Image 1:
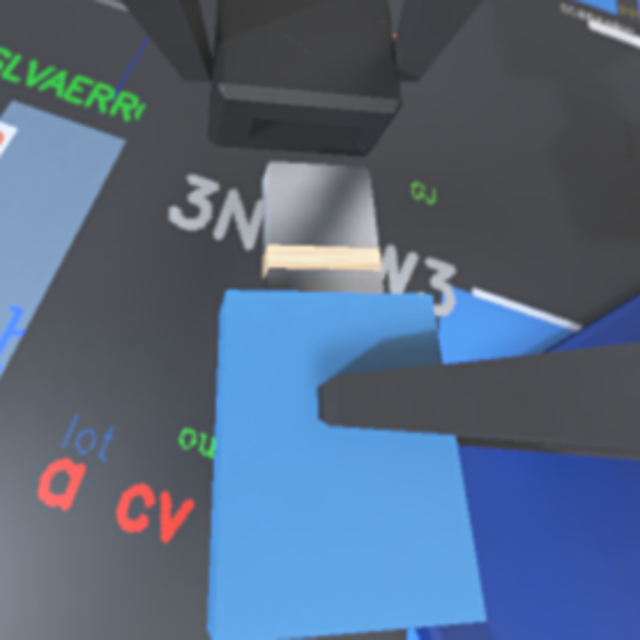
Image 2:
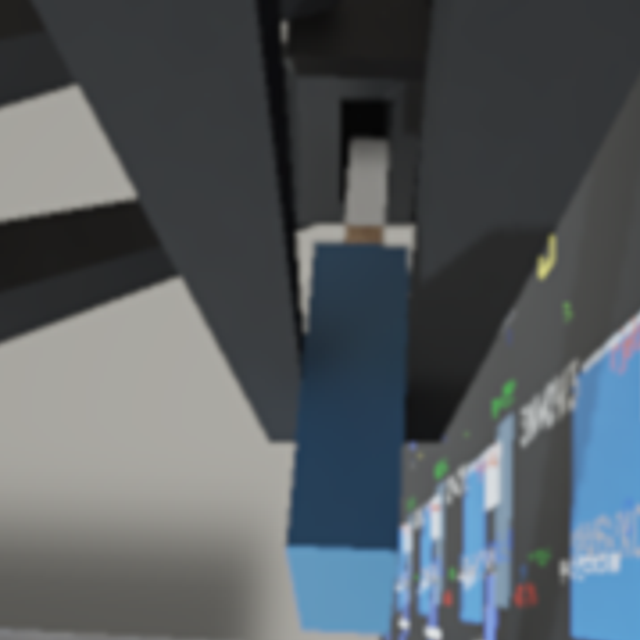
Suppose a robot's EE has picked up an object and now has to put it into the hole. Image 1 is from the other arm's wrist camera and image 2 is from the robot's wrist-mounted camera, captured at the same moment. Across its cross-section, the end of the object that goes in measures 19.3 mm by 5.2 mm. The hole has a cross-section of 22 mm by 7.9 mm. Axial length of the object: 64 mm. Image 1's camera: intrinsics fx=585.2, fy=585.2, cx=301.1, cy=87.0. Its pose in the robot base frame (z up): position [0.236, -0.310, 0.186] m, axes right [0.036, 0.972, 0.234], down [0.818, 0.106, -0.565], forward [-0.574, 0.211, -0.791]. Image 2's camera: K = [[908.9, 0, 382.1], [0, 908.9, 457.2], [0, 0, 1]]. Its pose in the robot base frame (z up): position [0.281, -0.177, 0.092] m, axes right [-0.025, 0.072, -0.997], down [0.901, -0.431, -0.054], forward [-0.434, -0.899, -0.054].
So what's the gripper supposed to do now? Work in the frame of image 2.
Tilt the object's back end 3° right, pivoting on its tip. Move the object 1.8 mm away from the camera. Then slide it straight in.
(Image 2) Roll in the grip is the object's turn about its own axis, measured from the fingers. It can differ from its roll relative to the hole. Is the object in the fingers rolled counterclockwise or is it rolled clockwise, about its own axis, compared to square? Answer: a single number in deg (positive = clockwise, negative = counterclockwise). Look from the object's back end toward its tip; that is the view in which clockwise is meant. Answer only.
0
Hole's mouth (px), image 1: (306, 133)
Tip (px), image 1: (316, 170)
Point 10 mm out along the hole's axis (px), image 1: (307, 180)
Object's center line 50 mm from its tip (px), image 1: (335, 488)
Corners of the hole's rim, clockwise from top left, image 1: (253, 118), (365, 128), (354, 146), (247, 138)
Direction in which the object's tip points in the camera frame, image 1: [-0.04, -0.81, 0.59]
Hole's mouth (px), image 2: (365, 154)
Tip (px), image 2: (369, 184)
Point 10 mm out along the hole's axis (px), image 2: (365, 204)
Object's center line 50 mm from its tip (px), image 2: (350, 488)
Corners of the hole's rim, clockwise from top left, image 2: (340, 97), (394, 99), (386, 203), (339, 202)
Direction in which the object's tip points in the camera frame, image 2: [0.04, -0.90, 0.43]
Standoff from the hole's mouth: 7.7 mm
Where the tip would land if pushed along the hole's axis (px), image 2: (369, 145)
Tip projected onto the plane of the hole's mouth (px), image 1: (314, 135)
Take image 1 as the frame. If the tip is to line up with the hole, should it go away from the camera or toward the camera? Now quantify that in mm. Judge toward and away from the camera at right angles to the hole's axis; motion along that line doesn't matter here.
Toward, 1.0 mm
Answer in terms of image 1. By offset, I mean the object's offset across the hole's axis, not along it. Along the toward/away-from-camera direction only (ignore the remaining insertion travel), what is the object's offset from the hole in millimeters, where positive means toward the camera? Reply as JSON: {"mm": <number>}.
{"mm": -1.0}
